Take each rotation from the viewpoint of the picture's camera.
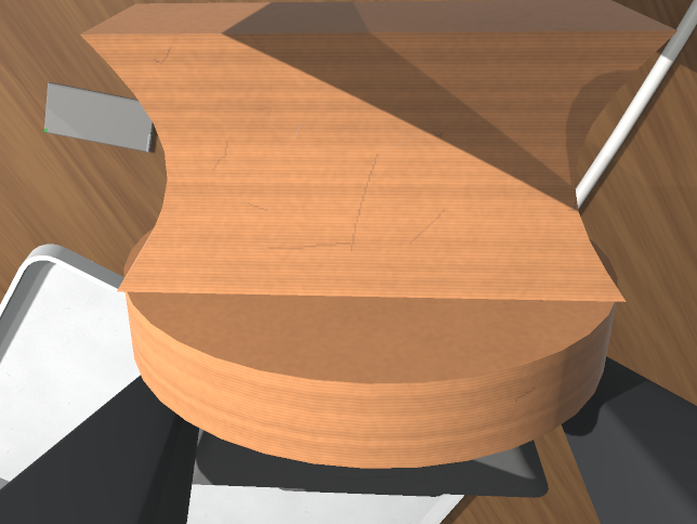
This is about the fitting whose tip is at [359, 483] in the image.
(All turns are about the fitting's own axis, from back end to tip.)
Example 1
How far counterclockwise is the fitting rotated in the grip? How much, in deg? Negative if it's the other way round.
-5

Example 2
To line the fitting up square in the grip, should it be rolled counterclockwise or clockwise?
Counterclockwise
